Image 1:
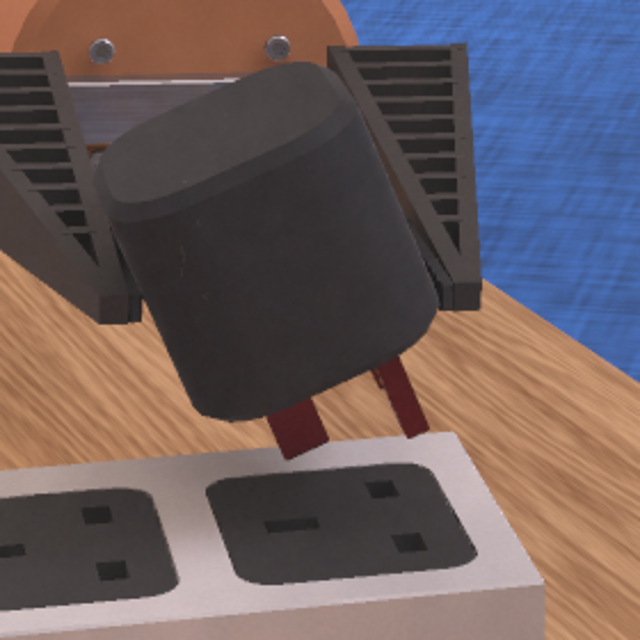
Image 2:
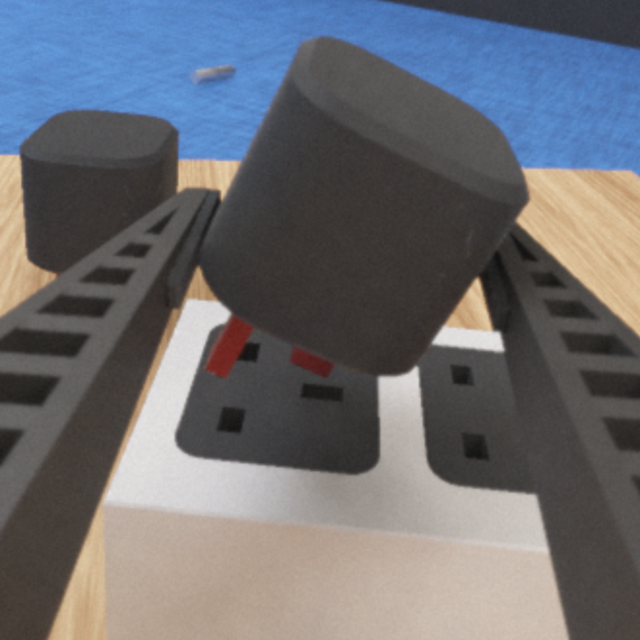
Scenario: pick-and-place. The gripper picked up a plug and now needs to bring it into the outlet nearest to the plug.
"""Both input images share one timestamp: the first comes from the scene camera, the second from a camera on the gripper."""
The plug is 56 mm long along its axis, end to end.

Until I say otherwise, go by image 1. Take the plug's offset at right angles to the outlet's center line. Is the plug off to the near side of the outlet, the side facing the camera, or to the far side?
far

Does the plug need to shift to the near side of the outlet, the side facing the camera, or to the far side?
near

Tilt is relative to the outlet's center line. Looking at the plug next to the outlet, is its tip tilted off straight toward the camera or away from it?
Its tip is tilted off away from the camera.

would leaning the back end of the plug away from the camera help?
yes

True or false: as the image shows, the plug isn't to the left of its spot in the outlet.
True

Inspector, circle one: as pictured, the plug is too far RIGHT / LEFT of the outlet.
Right

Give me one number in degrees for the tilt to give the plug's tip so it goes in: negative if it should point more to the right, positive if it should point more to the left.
+21°
